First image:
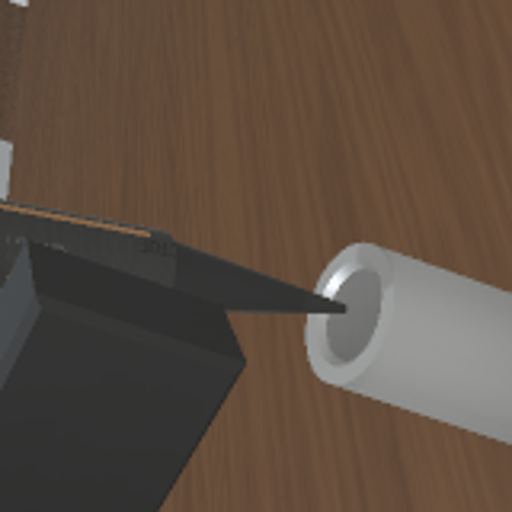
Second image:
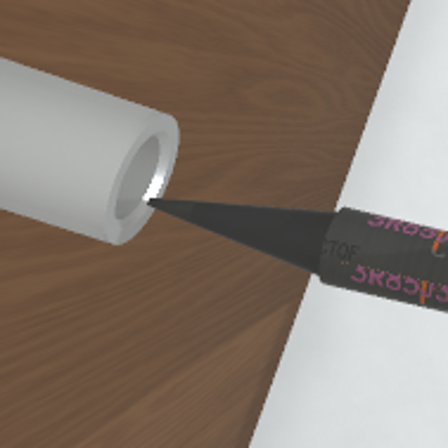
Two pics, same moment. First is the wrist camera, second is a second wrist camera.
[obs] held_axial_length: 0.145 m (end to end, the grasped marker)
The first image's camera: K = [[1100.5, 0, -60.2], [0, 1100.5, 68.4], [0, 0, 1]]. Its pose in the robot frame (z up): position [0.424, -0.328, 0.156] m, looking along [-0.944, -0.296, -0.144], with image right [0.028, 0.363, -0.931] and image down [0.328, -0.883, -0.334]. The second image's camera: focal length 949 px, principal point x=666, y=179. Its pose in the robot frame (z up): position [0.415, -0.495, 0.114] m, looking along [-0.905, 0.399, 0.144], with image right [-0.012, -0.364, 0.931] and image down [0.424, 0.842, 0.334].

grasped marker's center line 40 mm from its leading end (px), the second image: x=375, y=254
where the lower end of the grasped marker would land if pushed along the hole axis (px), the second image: x=132, y=196
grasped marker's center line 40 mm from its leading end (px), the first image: x=115, y=266
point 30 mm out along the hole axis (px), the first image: x=187, y=257

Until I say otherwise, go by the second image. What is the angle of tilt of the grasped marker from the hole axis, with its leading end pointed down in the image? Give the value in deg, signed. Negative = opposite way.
5

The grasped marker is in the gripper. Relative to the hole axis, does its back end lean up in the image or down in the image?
up

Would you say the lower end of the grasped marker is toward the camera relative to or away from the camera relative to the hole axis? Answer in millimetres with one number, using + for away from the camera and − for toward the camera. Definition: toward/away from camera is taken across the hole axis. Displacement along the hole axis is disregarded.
-2
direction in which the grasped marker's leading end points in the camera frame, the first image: [0.97, 0.20, 0.14]
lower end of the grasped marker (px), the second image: x=149, y=201

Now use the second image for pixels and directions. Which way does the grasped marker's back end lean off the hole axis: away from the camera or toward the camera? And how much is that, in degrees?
toward, 6 degrees

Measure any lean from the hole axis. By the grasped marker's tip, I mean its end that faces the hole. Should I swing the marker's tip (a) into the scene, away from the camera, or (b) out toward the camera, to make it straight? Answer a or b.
b
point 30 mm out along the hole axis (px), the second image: x=311, y=234
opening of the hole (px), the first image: x=347, y=312
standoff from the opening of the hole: 3 mm
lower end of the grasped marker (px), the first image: x=344, y=308
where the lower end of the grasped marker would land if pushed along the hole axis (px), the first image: x=360, y=314
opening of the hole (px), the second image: x=144, y=179

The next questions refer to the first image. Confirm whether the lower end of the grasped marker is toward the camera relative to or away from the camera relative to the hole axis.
toward

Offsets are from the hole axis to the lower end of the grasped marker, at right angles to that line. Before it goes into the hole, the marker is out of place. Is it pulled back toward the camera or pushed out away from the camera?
Pulled back
